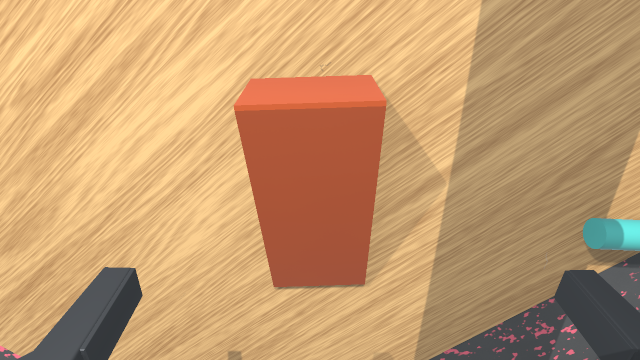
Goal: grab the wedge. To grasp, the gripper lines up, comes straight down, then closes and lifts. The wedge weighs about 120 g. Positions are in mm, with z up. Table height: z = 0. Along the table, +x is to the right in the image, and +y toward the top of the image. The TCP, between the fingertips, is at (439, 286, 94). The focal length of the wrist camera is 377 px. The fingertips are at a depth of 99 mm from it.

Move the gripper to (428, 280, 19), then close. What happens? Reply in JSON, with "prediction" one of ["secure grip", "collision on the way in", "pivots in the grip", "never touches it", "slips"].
{"prediction": "secure grip"}

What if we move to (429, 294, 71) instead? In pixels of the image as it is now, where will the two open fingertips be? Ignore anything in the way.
(129, 208) and (492, 211)

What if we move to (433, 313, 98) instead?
(73, 201) and (579, 206)

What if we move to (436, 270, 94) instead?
(140, 325) and (530, 326)

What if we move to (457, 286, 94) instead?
(208, 281) and (625, 283)

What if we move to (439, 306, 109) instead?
(84, 259) and (632, 262)

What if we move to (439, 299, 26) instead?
(200, 137) and (473, 140)
